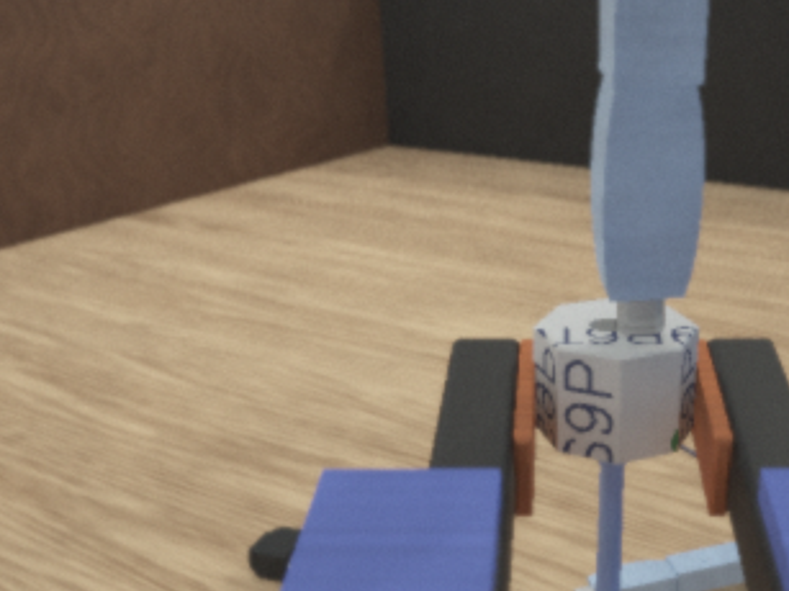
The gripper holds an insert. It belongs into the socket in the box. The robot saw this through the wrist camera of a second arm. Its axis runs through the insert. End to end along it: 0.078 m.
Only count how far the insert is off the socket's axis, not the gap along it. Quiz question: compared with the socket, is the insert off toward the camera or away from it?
Toward it
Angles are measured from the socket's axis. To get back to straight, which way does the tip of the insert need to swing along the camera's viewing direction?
Toward the camera
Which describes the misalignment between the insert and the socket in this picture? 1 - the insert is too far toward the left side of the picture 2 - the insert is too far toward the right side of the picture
2
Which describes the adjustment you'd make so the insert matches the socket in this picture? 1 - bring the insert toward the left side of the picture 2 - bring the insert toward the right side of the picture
1
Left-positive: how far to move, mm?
3.7 mm
